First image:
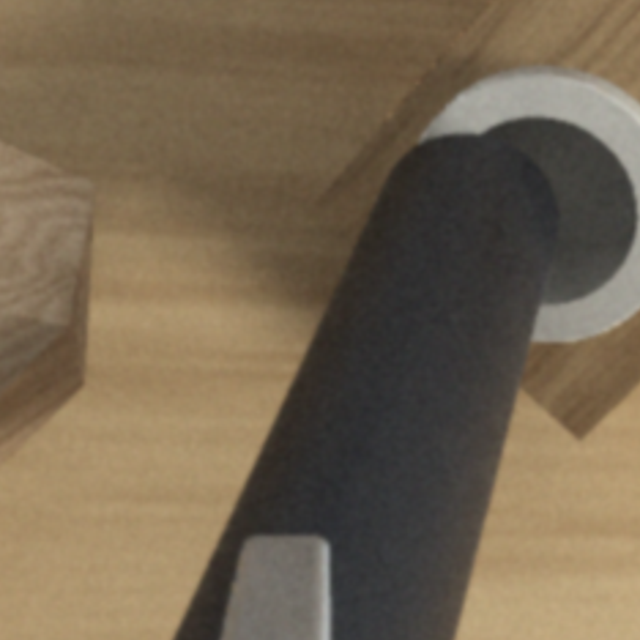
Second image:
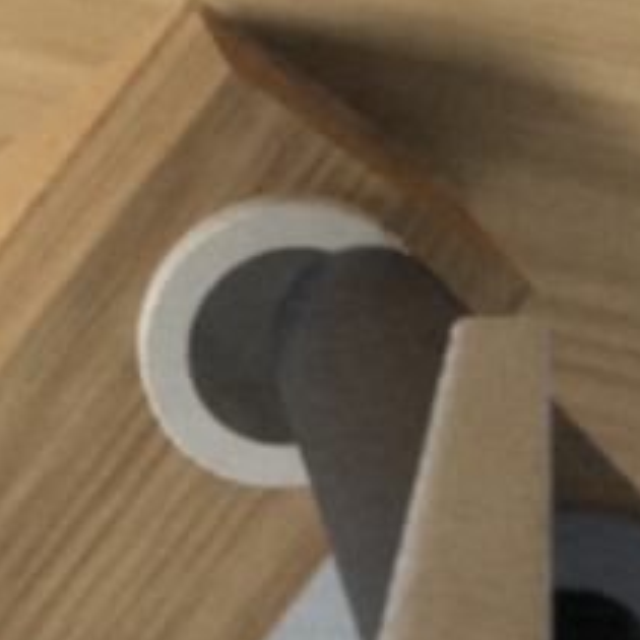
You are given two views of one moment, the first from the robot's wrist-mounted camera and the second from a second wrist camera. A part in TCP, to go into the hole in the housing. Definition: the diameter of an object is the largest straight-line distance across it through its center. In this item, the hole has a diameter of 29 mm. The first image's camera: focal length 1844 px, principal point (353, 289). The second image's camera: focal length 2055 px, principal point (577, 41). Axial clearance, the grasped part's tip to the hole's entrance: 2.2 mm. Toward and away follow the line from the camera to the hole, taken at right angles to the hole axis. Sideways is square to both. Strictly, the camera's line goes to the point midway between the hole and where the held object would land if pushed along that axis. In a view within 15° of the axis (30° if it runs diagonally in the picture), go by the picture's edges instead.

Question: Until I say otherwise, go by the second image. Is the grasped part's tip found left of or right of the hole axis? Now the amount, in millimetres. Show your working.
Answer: Tip at (366, 340), hole at (292, 347)
Gap along the axis ≈ 2.2 mm
Pushed straight in, it lands at (363, 335)
Its miss has a component of 69.3 px right
Scale that way ≈ 7.29 px/mm
Offset = 69.3 / 7.29 = 9.5 mm
=> 9.5 mm right

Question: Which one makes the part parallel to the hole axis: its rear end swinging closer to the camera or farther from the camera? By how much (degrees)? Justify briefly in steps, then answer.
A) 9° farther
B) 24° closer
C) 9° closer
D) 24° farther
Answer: Tip at (366, 340)
50 mm back along its center line: (412, 419)
If it were straight, that would be at (441, 476)
The difference has a component of 62.0 px closer to the camera
At about 7.98 px/mm, that's 62.0 / 7.98 = 7.8 mm
Its rear end leans asin(7.8 / 50) = 9° that way, so its tip points farther from the camera
=> A

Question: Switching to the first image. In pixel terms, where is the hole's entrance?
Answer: (538, 212)

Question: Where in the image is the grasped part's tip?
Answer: (468, 216)

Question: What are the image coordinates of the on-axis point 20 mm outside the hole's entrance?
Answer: (512, 255)

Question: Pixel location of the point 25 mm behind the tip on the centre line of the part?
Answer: (440, 295)

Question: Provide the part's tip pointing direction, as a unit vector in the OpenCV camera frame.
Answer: [0.21, -0.46, 0.86]

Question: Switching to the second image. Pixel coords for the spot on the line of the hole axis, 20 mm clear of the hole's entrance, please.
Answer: (313, 396)

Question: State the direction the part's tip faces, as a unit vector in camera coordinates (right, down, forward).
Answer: [-0.21, -0.04, 0.98]

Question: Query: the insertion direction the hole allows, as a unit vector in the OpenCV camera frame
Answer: [-0.27, -0.18, 0.95]

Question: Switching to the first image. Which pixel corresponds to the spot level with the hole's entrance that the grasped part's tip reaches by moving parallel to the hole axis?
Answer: (471, 212)

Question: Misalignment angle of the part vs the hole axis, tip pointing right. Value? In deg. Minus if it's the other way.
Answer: -4
